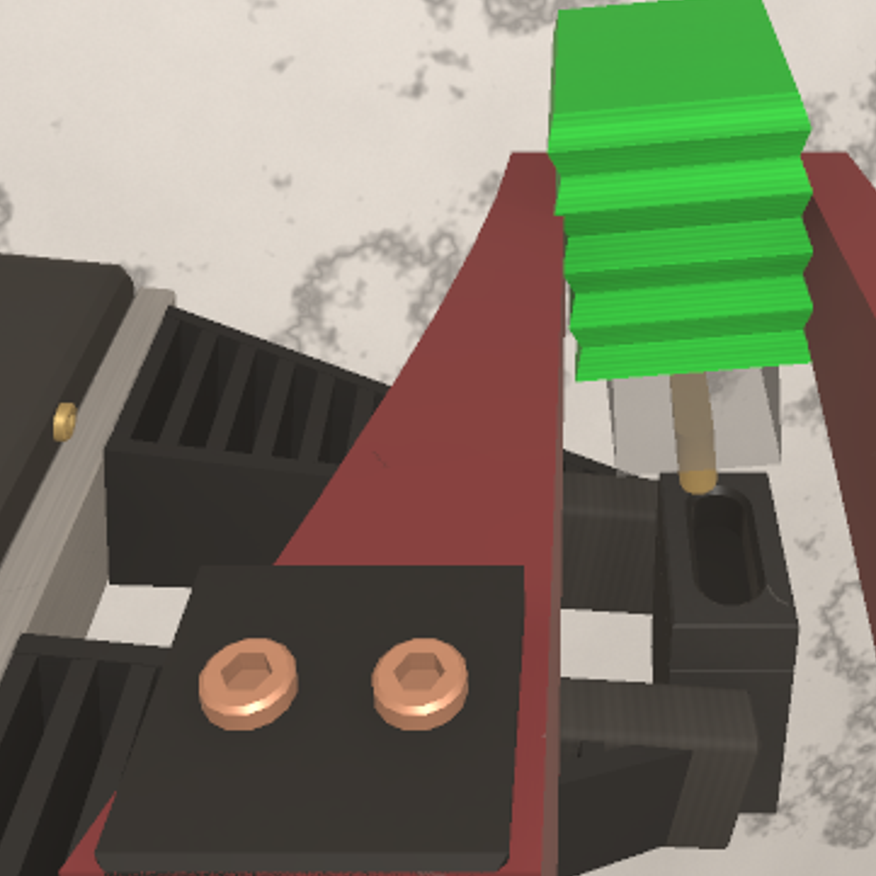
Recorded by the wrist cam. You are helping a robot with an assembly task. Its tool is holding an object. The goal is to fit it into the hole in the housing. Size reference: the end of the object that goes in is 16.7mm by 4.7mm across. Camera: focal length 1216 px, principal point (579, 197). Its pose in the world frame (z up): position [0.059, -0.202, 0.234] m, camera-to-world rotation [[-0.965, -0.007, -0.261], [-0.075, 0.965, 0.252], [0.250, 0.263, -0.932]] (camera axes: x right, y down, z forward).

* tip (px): (694, 451)
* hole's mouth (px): (723, 542)
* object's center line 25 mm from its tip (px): (682, 288)
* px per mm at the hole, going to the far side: 5.7
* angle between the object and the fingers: 90°
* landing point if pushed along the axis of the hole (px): (692, 489)
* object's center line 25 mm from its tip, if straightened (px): (704, 286)
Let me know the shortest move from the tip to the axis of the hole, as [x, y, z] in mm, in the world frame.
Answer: [-0.9, 2.0, 9.8]
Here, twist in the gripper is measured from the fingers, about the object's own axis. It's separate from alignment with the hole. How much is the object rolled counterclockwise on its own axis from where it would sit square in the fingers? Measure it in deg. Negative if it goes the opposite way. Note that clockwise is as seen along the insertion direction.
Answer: 0
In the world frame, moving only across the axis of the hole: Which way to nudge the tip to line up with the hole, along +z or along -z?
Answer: +z
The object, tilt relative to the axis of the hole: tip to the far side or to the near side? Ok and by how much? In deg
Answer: 1° to the far side
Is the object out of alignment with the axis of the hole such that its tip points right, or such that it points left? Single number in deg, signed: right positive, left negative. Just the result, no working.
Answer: 6
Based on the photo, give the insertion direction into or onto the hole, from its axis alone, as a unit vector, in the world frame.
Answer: [-0.13, 0.97, -0.21]
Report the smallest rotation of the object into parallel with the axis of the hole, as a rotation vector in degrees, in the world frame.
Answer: [-1, -1, -6]
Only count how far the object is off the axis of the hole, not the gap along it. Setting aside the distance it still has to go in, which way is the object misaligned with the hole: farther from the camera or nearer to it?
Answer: Farther
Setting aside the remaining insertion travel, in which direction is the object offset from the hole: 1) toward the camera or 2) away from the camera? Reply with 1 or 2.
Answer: 2
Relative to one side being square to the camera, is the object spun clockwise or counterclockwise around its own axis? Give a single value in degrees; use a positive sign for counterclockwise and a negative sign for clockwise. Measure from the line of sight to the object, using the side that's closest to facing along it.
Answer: 2
